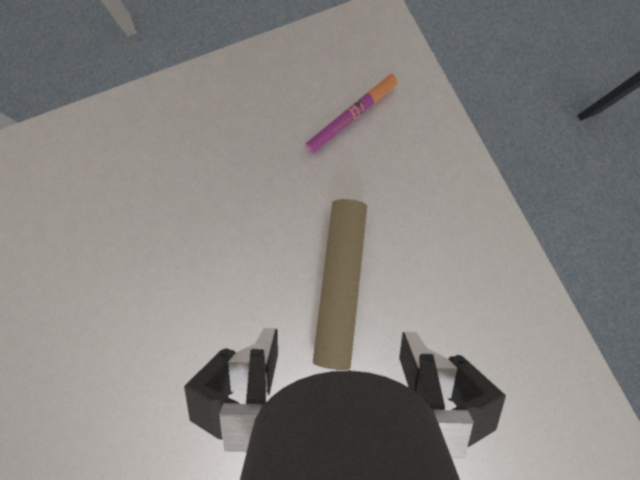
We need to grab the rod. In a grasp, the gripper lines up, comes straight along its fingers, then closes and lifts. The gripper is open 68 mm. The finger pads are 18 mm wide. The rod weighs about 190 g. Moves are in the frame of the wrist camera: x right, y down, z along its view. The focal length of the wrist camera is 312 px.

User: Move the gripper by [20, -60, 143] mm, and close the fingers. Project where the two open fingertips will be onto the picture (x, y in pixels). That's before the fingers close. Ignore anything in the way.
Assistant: [316, 236] and [383, 238]

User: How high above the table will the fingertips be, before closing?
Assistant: 47 mm

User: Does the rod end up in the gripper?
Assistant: No.

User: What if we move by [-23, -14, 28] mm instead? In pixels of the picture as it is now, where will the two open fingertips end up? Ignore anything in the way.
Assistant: [249, 306] and [354, 308]

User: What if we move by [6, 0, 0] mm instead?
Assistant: [289, 341] and [411, 345]
